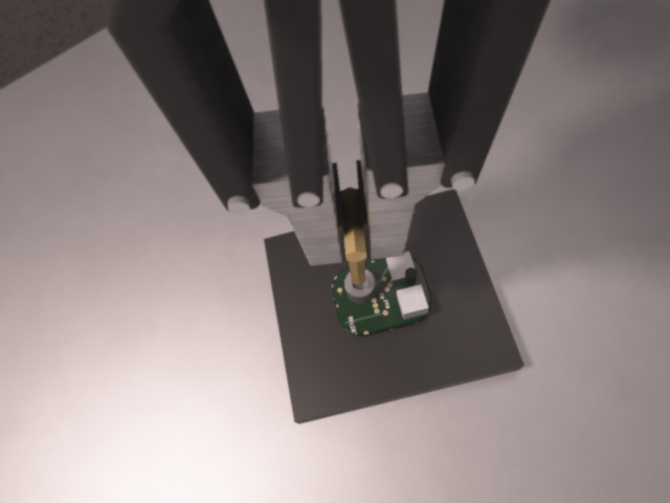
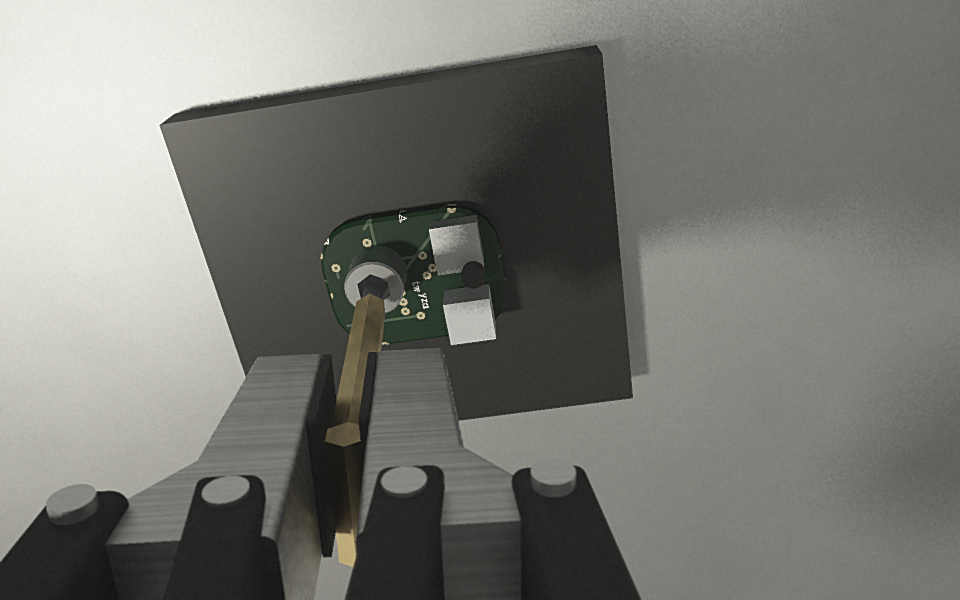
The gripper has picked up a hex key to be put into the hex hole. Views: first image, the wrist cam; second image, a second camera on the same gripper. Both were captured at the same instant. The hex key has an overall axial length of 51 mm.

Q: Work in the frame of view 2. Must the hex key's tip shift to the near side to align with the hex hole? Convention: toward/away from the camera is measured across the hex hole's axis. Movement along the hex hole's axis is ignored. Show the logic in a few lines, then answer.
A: View 2: tip at (371, 307), hex hole at (373, 289)
View 1: tip at (358, 278), hex hole at (359, 282)
Let g be the gap along the axis, d the offset away from view 2's camera, and s the offset to the right in view 2
s ≈ 0.3 mm
In view 2 it looks 3.3 mm out along the axis: 0.46 g + 0.89 d = 3.3
In view 1 it looks 1.3 mm out along the axis: 0.37 g - 0.83 d - 0.42 s = 1.3
Solving: g = 5.6 mm, d = 0.8 mm
Answer: Yes
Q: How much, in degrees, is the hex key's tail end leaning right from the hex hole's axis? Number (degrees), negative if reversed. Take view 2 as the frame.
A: 2
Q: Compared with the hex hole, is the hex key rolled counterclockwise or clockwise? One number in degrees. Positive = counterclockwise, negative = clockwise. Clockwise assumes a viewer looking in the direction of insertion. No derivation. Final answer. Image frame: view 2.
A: -8
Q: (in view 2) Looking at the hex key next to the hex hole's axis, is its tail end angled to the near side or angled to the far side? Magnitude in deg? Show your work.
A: If it were straight, the hex key would be seen about 29° from end-on
It's seen about 24° from end-on
Its tail end leans 29 - 24 = 5° to the near side, so its tip points to the far side
Answer: 5° to the near side
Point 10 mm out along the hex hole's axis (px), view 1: (356, 272)
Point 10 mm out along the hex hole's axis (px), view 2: (367, 314)
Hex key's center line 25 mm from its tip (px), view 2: (361, 370)
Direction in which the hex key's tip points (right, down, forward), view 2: [-0.06, -0.39, 0.92]
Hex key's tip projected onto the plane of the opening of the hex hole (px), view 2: (374, 293)
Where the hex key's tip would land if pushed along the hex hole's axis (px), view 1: (360, 284)
